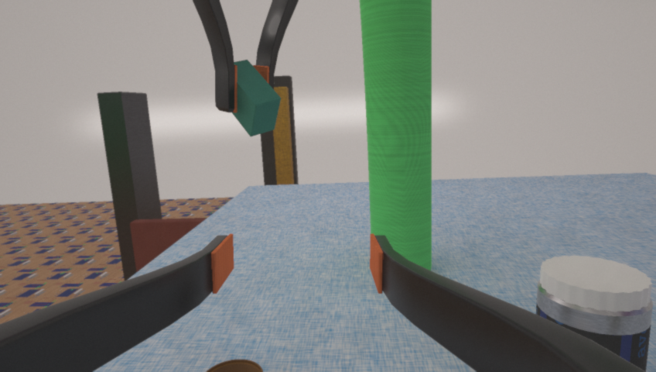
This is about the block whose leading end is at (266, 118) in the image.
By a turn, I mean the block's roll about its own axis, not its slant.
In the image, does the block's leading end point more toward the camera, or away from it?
Toward
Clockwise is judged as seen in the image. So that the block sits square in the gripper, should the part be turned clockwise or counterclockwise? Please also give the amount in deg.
14.6° clockwise
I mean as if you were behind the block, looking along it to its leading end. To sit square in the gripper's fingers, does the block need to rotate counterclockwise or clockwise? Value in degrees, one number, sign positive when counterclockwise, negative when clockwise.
14.6
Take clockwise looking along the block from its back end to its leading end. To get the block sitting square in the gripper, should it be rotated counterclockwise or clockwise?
Counterclockwise
